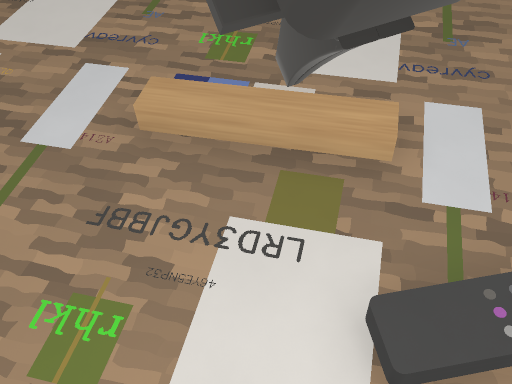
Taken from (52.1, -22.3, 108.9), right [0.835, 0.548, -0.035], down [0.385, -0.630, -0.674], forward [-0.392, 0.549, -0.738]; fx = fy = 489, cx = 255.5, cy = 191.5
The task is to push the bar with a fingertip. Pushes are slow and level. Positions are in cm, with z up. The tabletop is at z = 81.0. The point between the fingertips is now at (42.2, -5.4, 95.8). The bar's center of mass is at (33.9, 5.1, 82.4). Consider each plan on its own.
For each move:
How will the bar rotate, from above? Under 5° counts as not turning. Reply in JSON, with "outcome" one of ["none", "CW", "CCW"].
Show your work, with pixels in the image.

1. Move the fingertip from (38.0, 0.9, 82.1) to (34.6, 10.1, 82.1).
Center of mass: (264, 116)
Path: (280, 167) to (300, 91)
Looking along the push, its line passes 2.4 cm right of the center of mass.
Pushing on the right turns it counterclockwise.
Answer: {"outcome": "CCW"}

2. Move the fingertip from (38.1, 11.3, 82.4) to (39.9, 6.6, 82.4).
Center of mass: (264, 116)
Path: (342, 93) to (335, 130)
Looking along the push, its line passes 6.1 cm left of the center of mass.
Pushing on the left turns it clockwise.
Answer: {"outcome": "CW"}

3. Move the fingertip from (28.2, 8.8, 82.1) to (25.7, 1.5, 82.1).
Center of mass: (264, 116)
Path: (235, 78) to (163, 111)
Looking along the push, its line passes 6.6 cm right of the center of mass.
Pushing on the right turns it counterclockwise.
Answer: {"outcome": "CCW"}
